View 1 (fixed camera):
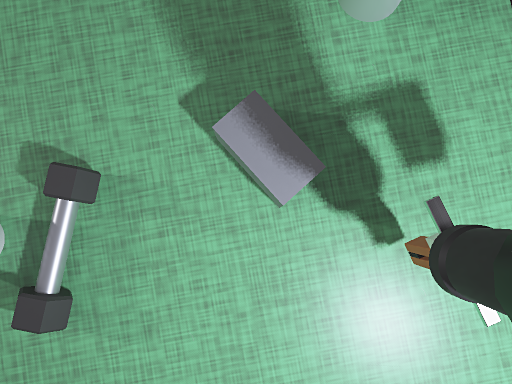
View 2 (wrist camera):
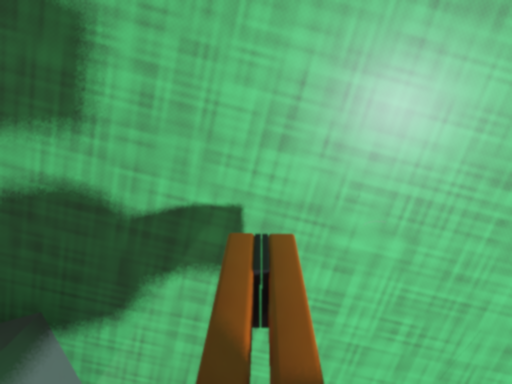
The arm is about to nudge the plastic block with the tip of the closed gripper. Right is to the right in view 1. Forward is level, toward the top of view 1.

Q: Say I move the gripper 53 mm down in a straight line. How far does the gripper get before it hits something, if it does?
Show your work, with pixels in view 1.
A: Path of the gripper's tip: (418, 250) to (398, 246)
Height above the table: 40 mm to -13 mm
After 39 mm, a finger hits the table at (395, 252).
Answer: About 39 mm
